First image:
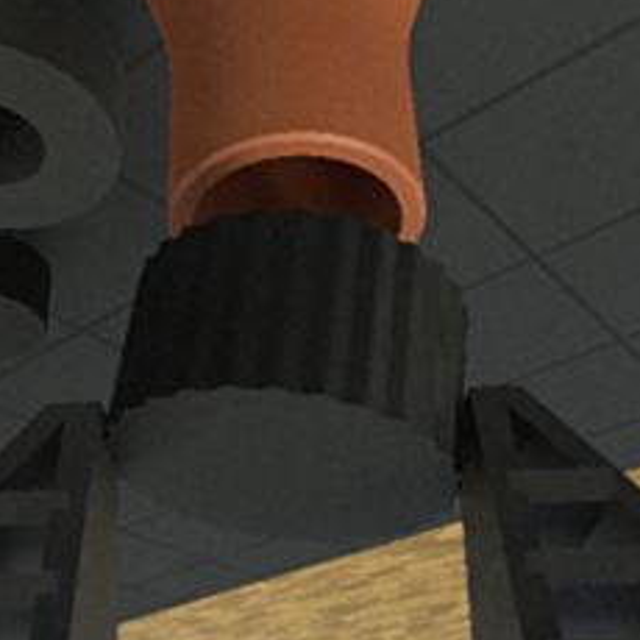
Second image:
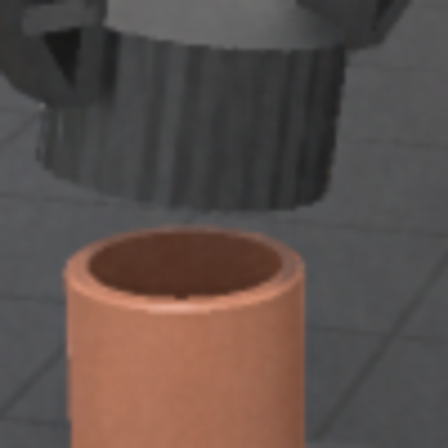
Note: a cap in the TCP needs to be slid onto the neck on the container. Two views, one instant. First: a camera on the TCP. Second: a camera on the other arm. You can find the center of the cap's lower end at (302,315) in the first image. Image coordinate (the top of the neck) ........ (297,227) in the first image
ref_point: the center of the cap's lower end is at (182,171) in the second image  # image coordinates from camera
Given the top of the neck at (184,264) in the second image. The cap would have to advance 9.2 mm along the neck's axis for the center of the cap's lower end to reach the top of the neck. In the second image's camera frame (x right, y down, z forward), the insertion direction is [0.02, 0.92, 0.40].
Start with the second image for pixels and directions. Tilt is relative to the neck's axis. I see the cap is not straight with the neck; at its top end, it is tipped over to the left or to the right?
It is tipped to the right.
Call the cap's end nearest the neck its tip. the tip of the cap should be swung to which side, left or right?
right
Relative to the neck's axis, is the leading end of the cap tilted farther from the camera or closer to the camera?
closer
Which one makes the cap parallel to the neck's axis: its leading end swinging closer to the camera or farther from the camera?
farther
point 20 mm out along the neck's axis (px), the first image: (307,431)
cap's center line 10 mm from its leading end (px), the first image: (288,421)
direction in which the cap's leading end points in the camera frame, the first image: [0.11, -0.88, 0.46]
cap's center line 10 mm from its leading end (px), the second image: (195,66)
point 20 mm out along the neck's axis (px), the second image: (180,59)
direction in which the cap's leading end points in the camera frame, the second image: [-0.12, 0.94, 0.33]
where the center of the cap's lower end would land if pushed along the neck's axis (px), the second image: (184,264)
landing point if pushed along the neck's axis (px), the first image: (297,228)
